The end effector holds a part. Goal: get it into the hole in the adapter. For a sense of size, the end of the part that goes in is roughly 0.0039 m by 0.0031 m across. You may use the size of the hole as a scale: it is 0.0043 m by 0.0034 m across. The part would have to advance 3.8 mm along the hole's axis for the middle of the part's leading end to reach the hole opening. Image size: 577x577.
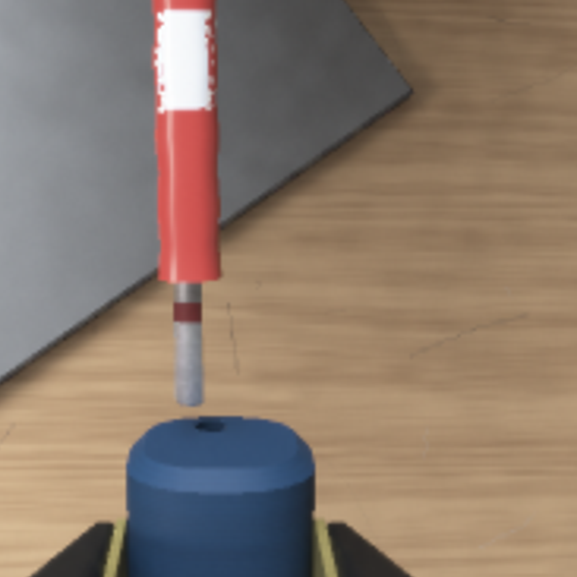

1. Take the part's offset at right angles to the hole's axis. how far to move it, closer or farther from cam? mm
farther, 4 mm

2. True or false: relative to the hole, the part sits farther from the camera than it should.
False

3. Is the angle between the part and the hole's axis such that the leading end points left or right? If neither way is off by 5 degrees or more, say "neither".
neither

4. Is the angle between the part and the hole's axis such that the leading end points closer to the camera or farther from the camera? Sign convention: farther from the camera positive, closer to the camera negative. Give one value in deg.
-1

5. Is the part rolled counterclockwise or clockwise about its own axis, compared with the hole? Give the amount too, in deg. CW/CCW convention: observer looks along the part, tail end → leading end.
Unclear from this view: somewhere between 10 degrees clockwise and 32 degrees counterclockwise. I'd look again from closer, or from another side.
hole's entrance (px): [213, 425]
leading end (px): [193, 402]
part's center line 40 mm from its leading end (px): [185, 27]
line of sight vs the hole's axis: 73 degrees
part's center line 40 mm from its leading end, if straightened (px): [191, 26]
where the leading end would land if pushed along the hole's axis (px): [193, 435]
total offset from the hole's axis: 4 mm
